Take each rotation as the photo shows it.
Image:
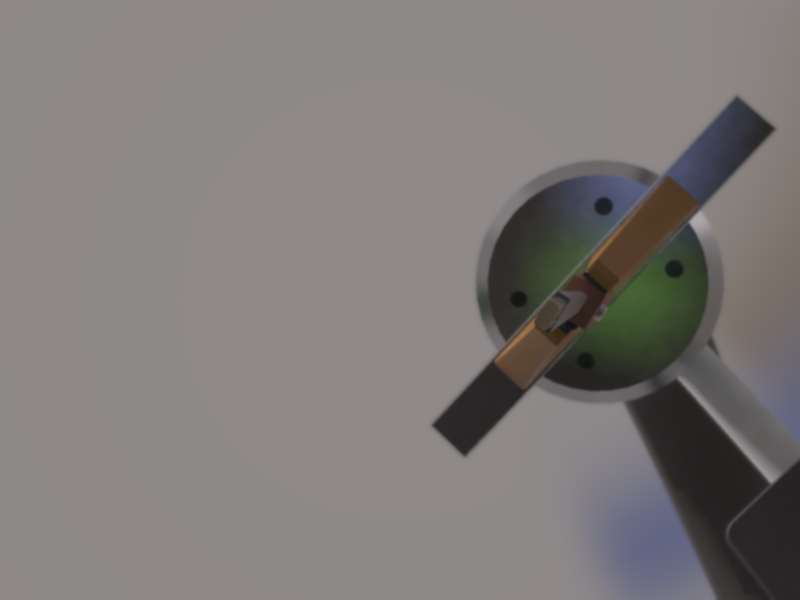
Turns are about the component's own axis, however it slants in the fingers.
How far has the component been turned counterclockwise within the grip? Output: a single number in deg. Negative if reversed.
10
